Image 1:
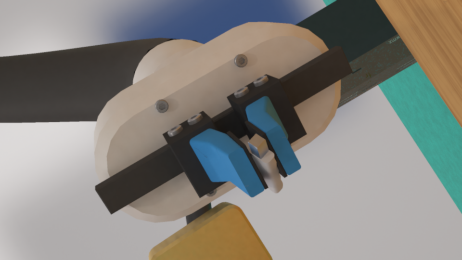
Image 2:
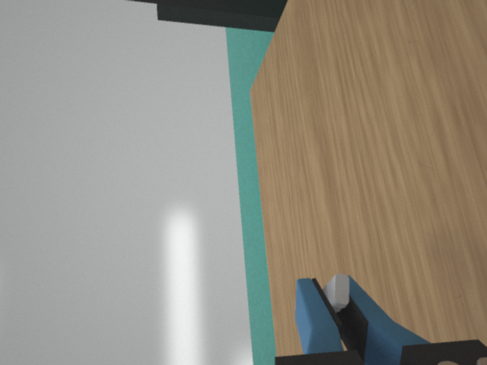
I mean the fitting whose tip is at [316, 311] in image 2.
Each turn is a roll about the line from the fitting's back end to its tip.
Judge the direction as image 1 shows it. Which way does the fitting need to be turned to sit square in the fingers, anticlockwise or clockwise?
Clockwise

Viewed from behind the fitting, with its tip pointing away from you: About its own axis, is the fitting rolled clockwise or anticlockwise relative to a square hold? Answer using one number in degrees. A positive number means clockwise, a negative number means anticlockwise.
19

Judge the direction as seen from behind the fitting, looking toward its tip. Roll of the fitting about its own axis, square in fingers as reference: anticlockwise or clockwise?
Clockwise

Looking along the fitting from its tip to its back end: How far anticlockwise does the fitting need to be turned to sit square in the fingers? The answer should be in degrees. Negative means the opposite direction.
-19
